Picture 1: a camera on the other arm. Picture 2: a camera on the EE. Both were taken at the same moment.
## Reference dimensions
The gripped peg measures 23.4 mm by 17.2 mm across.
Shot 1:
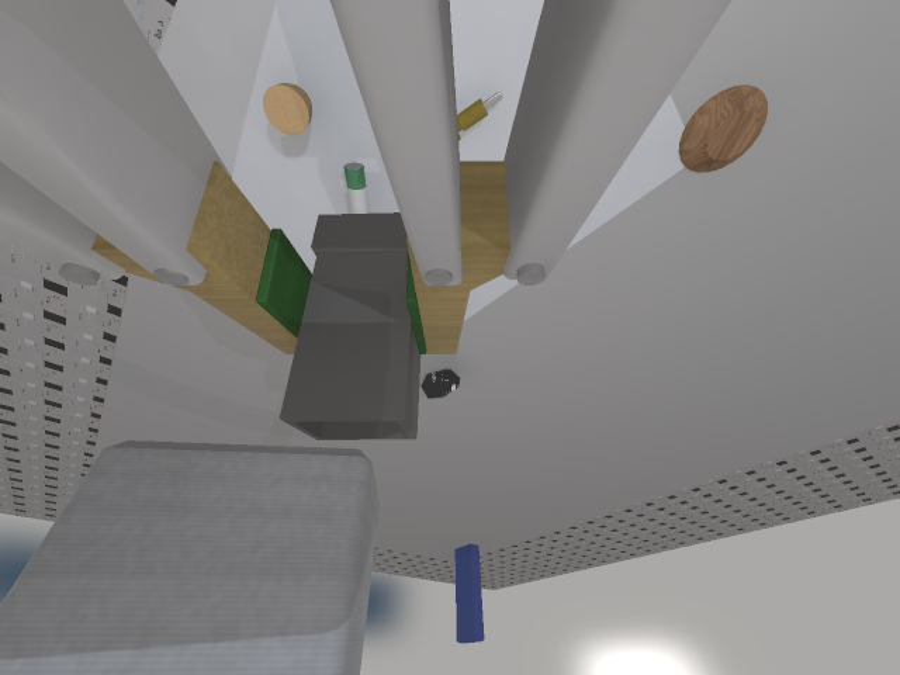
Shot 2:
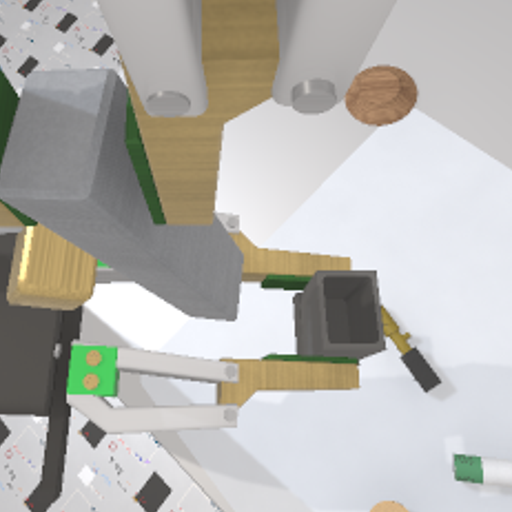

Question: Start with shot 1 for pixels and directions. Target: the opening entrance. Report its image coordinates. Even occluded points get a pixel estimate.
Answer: [355, 430]

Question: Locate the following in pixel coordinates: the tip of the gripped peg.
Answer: [268, 473]

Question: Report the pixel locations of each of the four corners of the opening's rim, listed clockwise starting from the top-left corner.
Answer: [291, 422], [397, 421], [408, 438], [320, 438]

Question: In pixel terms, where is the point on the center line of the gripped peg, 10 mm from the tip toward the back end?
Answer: [232, 585]

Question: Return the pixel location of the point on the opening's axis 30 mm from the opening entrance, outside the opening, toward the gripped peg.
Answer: [336, 575]

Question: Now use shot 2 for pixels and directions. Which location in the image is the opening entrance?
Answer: [350, 309]

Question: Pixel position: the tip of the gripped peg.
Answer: [216, 285]

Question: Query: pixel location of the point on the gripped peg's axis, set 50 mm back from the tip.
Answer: [172, 243]

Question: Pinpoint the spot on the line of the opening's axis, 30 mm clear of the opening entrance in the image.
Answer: [370, 292]

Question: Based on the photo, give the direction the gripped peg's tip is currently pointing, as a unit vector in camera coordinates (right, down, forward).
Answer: [0.26, 0.39, 0.88]

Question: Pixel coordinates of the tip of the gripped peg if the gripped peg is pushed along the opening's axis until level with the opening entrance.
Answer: [217, 293]

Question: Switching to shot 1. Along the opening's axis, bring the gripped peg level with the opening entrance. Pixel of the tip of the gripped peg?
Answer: [297, 345]

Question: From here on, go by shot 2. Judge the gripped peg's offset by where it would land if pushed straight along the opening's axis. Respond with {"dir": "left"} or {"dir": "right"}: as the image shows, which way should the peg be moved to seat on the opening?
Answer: {"dir": "right"}

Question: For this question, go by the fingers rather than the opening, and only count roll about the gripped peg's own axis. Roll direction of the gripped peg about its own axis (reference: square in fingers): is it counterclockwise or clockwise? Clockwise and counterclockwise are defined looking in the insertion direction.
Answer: Clockwise

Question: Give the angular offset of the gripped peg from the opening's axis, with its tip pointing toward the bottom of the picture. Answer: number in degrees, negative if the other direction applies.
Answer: 1

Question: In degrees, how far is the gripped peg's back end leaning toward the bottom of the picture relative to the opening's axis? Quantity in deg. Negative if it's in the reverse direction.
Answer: -1

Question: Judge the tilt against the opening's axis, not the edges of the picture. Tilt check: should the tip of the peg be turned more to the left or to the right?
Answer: left

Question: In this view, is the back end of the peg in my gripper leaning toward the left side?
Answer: Yes

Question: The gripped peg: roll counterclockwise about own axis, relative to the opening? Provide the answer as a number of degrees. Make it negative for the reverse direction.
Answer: -8

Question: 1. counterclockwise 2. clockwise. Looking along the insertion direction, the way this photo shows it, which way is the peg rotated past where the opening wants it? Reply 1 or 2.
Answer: 2

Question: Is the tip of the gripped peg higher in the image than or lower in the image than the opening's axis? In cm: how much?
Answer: Higher, 0.6 cm

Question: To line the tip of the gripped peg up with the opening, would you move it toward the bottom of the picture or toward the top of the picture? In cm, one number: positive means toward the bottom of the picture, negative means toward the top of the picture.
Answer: 0.6

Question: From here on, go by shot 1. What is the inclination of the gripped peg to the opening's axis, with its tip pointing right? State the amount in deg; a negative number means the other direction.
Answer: 4

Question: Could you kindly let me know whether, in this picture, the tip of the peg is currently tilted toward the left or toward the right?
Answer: The tip is tilted toward the right.

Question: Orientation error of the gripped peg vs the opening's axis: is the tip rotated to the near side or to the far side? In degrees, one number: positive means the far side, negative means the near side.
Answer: 12

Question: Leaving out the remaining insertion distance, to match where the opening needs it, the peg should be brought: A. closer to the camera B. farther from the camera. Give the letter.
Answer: B

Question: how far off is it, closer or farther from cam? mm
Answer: closer, 47 mm
